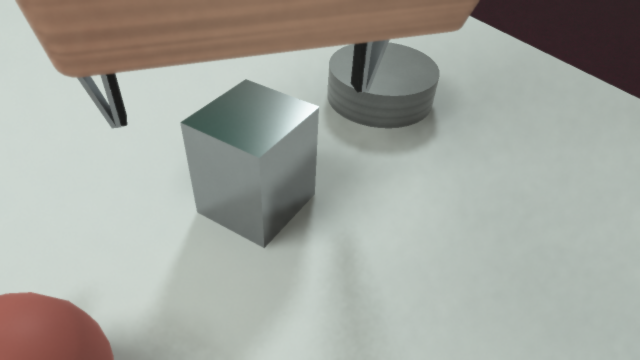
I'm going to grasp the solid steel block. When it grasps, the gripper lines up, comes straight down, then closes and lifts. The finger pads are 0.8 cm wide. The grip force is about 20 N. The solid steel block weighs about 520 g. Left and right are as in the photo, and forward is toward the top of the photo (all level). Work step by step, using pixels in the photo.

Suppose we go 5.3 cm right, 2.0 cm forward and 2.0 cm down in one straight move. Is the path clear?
Path of the gripper's tip: (247, 103) to (368, 120)
Height above the table: 4.4 cm to 2.3 cm
After 3.4 cm, a finger hits the solid steel block at (210, 103).
Answer: No.
